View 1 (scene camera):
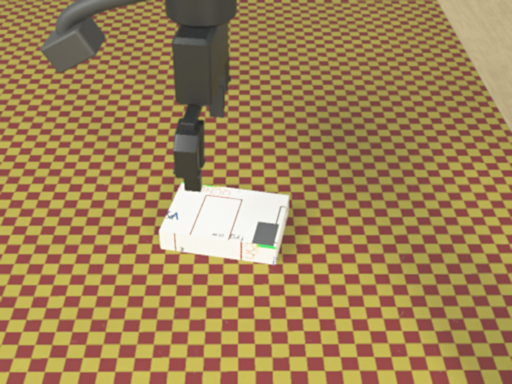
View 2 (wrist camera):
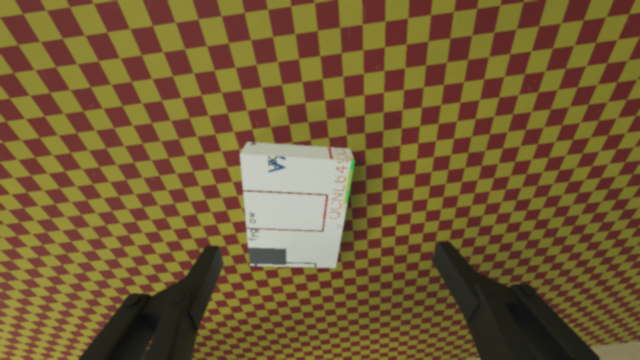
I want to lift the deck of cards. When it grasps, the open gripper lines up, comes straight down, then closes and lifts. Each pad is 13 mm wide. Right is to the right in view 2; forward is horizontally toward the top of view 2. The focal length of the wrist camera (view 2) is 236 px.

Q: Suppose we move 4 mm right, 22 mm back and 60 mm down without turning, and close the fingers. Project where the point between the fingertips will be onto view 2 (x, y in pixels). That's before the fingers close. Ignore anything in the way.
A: (328, 212)

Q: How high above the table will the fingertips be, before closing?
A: 8 mm

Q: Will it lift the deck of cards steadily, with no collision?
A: No

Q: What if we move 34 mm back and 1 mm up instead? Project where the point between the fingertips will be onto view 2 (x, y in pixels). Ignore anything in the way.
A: (329, 298)

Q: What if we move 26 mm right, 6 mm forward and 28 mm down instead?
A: (371, 207)

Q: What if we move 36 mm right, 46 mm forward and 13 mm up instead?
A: (440, 184)
